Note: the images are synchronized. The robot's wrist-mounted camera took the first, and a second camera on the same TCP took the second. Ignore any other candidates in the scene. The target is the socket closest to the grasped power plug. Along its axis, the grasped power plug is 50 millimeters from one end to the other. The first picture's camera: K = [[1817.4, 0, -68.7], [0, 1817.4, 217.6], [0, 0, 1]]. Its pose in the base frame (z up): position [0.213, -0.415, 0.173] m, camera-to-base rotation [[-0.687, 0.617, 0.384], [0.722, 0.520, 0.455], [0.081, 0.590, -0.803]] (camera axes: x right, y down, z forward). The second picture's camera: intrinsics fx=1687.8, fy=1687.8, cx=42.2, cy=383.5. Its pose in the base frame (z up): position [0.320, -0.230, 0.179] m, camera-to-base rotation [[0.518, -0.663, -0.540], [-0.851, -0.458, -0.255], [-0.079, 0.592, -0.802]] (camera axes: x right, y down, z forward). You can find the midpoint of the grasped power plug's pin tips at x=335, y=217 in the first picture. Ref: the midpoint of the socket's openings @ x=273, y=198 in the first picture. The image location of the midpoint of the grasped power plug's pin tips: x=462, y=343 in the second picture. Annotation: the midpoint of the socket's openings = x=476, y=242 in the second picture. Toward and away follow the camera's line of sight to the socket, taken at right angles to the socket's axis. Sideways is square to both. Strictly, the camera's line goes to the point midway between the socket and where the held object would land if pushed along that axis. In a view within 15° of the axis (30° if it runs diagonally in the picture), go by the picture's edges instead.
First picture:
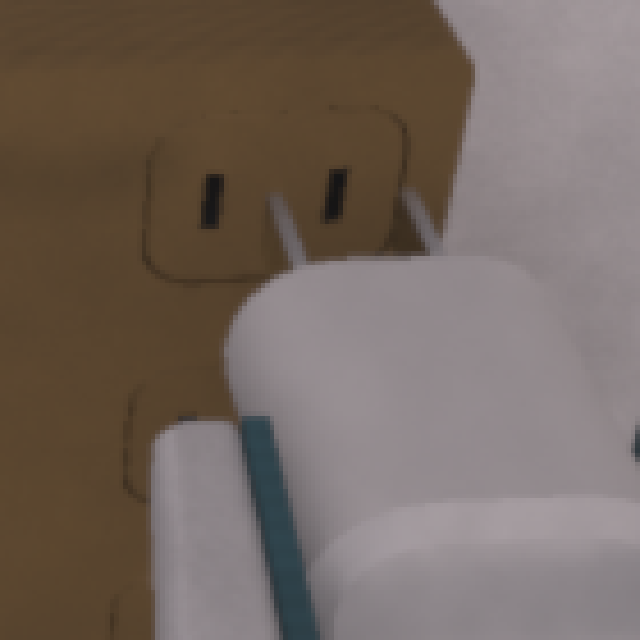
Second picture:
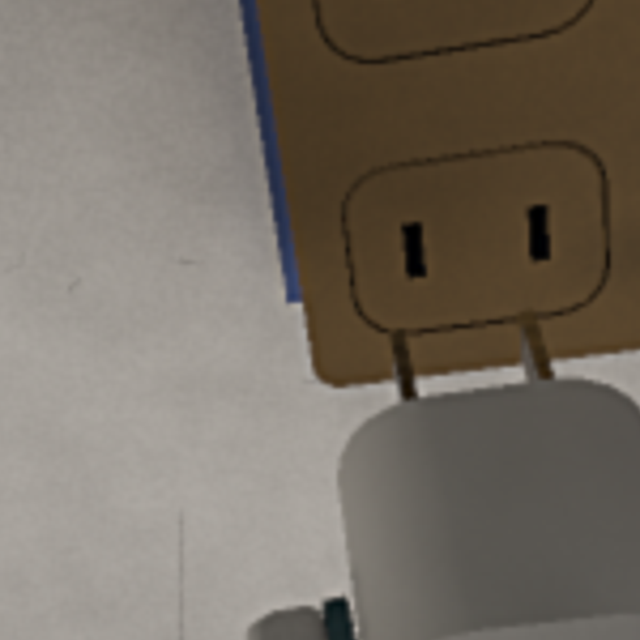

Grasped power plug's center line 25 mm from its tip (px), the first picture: x=406, y=386
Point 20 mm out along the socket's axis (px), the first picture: x=323, y=324
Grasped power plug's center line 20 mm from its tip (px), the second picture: x=494, y=471
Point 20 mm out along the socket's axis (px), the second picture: x=503, y=353
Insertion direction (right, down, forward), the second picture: [0.08, -0.59, 0.80]
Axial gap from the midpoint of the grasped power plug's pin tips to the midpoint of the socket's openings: 10.4 mm
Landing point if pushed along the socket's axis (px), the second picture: x=450, y=286
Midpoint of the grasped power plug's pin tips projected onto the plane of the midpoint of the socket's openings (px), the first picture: x=308, y=155
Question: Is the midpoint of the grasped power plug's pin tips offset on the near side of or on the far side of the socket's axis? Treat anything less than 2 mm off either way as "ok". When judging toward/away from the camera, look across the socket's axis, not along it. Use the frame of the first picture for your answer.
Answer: Near side
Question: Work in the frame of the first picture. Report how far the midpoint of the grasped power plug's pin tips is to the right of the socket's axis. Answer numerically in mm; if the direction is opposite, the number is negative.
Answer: +4.8
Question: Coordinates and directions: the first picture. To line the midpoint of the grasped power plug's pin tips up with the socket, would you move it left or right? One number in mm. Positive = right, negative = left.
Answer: -4.8
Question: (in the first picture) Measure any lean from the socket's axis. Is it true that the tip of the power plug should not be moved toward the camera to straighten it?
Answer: No
